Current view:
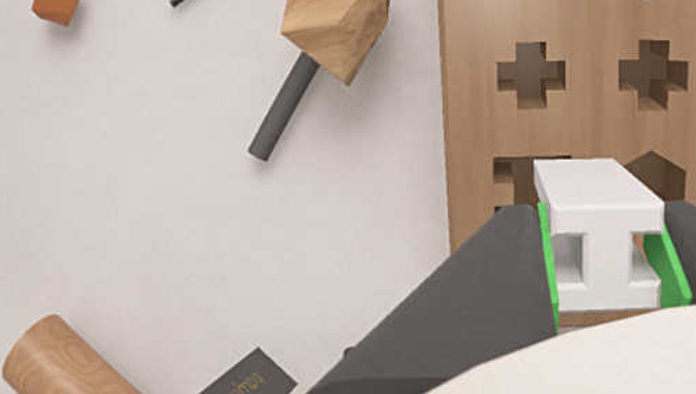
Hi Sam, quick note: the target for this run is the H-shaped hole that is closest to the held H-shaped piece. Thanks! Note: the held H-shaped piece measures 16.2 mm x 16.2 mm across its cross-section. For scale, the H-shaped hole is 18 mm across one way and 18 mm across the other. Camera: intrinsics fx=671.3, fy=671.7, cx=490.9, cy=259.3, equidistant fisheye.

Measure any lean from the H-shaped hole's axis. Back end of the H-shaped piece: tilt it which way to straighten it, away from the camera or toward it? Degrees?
Away from the camera, 6°
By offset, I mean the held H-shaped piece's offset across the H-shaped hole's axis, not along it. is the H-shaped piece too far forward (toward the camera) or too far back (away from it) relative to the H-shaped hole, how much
too far forward, 1.9 mm
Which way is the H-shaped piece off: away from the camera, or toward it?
toward
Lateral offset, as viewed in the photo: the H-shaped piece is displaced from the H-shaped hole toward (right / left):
Right
